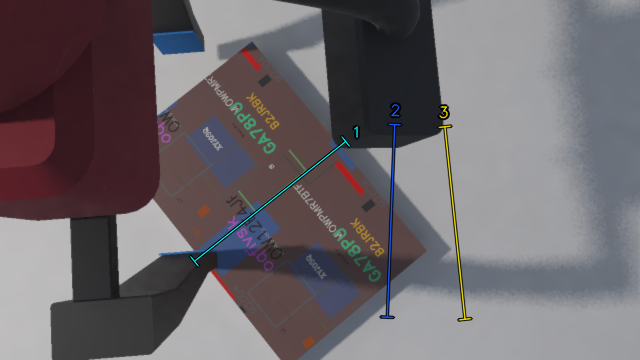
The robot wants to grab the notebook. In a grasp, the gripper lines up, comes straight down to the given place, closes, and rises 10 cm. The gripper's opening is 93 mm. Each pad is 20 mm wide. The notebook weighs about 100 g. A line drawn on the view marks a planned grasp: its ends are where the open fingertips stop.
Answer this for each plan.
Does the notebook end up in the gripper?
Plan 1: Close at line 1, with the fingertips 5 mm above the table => Yes.
